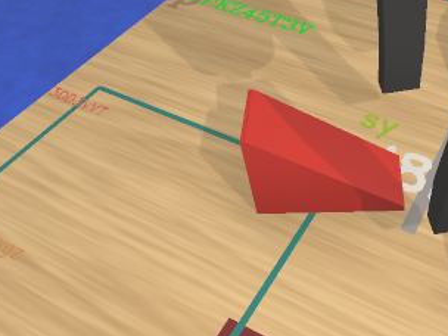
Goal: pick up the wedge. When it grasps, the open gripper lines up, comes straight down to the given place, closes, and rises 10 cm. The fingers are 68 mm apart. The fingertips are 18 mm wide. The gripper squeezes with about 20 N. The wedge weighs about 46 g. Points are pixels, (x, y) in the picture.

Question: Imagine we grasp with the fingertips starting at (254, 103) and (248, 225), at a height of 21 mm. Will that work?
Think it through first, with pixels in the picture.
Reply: Way in: clear.
The fingers overlap it by 27 mm from their tips.
Width at the pads: 29 mm
Once gripped, the pads press on it head-on.
Weight: about 46 g
Center of mass: (307, 163), 21 mm horizontally from the middle of where it's gripped
The pads can hold that.
Answer: Yes
